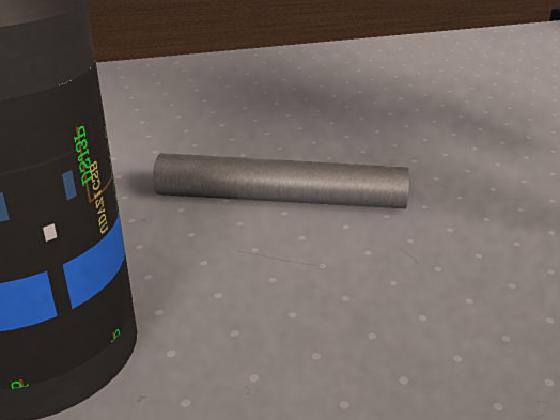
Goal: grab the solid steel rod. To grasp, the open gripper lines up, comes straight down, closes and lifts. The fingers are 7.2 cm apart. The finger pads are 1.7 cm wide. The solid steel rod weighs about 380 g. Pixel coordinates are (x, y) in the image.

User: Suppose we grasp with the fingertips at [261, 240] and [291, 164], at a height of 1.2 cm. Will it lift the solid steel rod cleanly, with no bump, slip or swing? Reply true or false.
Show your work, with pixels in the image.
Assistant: Way in: clear.
The fingers overlap it by 1.0 cm from their tips.
Width at the pads: 2.1 cm
Once gripped, the pads press on it about 5° from head-on.
Weight: about 380 g
Center of mass: [283, 180], 0.1 cm horizontally from the middle of where it's gripped
The pads can hold that.
Answer: true
